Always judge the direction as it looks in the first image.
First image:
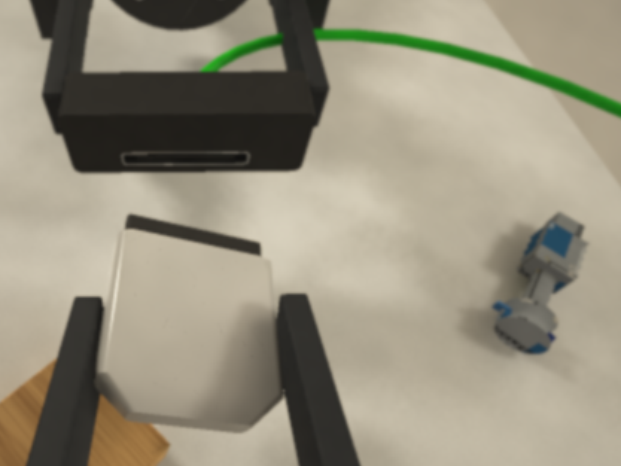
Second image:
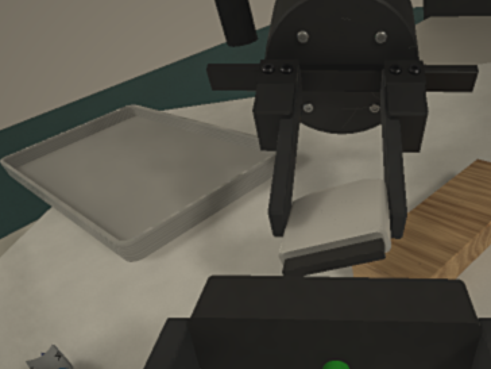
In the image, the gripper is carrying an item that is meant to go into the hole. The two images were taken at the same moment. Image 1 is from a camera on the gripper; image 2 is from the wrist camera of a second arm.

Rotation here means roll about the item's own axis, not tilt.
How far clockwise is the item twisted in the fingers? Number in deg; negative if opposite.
+18

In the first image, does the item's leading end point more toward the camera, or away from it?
Away
